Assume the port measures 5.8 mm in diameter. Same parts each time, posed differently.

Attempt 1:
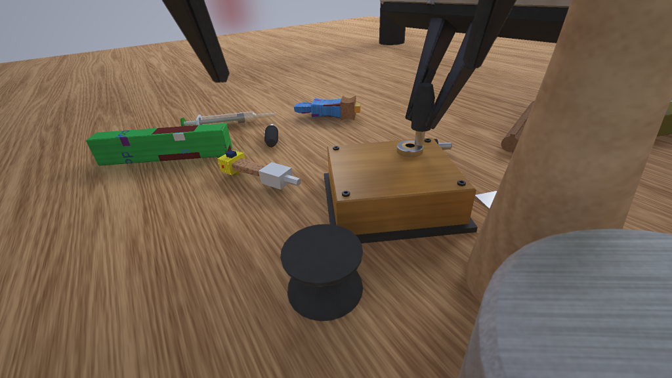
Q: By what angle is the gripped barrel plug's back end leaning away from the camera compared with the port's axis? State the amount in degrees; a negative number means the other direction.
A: 0
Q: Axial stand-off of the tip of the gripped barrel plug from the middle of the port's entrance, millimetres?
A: 0.5 mm

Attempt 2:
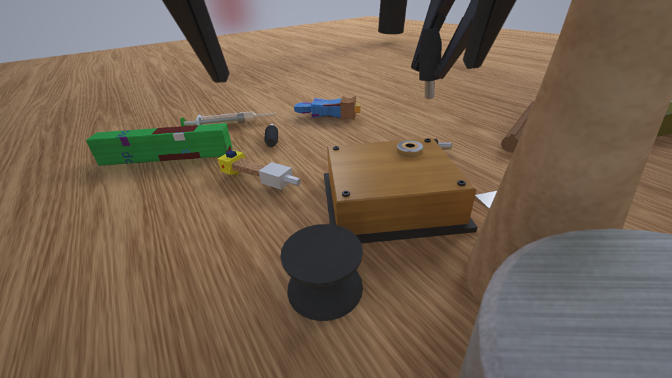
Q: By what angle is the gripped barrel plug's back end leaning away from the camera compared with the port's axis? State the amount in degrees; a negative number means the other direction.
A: 4
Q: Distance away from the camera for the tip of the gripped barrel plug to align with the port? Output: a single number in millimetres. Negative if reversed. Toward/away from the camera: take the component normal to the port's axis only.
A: -6.3
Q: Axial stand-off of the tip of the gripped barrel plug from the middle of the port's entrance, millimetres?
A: 27.3 mm

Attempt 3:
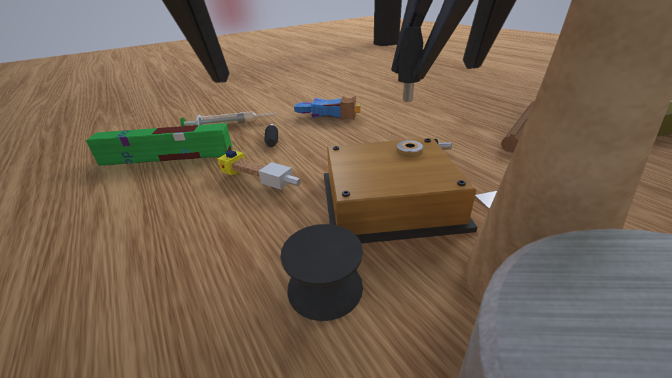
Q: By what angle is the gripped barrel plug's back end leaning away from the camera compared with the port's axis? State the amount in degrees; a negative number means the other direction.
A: 3
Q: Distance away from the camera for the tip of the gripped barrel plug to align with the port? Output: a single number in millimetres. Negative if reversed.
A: 7.6
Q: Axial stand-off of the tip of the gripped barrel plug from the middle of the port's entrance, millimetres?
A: 29.9 mm

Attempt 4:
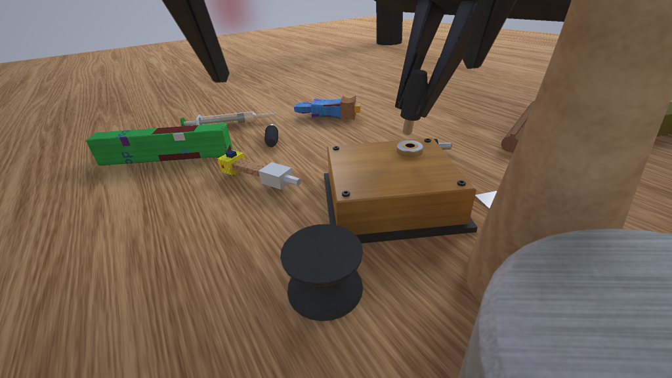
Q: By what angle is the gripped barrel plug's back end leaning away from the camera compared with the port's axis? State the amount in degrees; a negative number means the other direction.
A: -3
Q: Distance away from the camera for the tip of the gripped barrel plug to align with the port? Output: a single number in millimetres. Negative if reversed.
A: 2.5
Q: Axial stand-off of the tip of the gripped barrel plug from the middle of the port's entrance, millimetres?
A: 8.8 mm

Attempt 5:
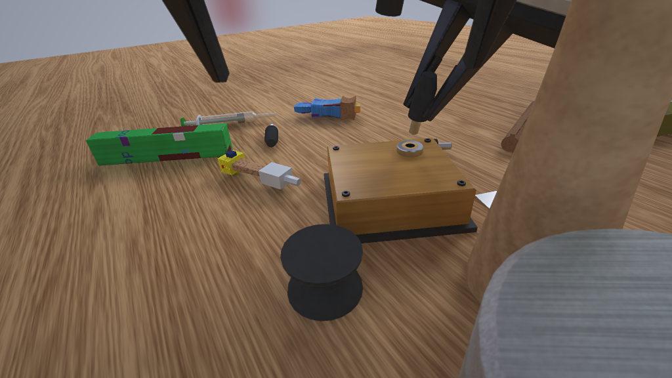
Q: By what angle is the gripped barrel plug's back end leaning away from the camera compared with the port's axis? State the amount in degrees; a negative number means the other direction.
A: -8
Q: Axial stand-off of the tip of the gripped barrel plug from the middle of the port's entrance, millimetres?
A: 8.1 mm
